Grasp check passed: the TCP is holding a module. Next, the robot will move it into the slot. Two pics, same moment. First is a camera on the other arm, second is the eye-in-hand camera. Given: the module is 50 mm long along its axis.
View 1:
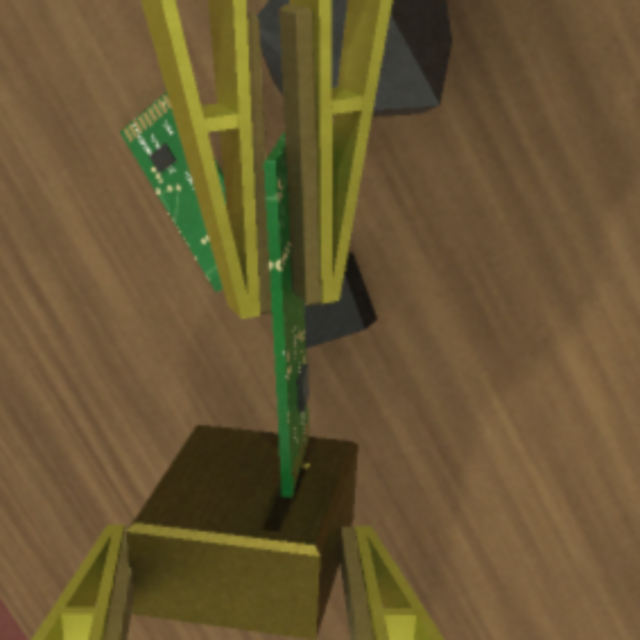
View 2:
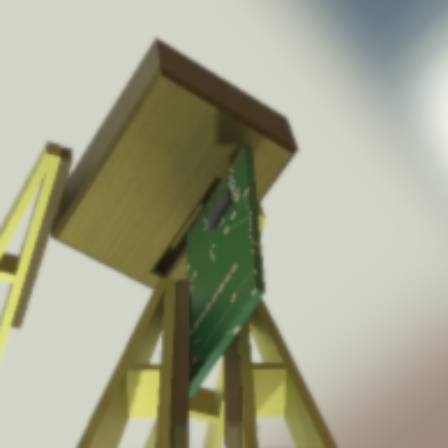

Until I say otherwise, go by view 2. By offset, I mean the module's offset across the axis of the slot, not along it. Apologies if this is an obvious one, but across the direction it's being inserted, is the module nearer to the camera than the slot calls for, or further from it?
nearer

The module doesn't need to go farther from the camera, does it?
Yes, it does.

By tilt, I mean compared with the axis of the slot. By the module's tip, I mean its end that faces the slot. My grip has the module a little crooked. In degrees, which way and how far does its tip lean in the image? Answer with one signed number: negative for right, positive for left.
-4°

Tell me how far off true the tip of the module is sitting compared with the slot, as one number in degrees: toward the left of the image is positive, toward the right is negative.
-4°

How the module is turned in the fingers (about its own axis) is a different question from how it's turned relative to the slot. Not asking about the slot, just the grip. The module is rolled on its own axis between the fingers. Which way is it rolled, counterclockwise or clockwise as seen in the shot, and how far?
Clockwise, 30°

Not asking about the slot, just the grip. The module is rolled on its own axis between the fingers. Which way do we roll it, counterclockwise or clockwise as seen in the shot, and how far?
Counterclockwise, 30°

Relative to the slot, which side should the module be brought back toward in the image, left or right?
Left

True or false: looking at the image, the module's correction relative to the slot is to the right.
False

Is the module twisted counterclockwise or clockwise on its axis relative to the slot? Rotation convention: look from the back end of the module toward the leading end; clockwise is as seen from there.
counterclockwise

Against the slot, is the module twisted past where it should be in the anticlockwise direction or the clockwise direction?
anticlockwise

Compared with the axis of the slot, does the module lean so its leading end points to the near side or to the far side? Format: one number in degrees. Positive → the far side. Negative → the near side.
1

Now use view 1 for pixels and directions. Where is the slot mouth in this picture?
(284, 495)

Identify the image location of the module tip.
(296, 466)

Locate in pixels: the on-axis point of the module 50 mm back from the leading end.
(281, 145)

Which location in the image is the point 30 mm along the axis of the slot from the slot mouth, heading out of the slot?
(290, 308)

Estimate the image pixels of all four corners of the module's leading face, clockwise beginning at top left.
(299, 437), (309, 437), (292, 497), (282, 497)

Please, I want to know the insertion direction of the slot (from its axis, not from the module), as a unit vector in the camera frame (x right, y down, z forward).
[-0.01, 0.85, 0.53]

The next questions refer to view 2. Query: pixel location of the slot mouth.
(191, 229)

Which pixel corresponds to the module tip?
(219, 191)

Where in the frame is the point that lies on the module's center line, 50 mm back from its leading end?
(223, 343)

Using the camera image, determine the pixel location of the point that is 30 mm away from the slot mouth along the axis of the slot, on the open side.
(203, 315)

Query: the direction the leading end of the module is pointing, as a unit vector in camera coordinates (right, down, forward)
[-0.02, -0.56, 0.83]

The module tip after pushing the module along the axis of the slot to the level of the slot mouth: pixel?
(218, 190)

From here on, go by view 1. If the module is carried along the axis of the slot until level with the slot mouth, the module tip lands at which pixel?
(296, 468)

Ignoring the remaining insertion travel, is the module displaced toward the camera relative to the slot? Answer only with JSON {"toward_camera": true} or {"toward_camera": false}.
{"toward_camera": false}

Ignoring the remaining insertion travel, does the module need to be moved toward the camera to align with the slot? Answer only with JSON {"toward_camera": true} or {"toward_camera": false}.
{"toward_camera": true}
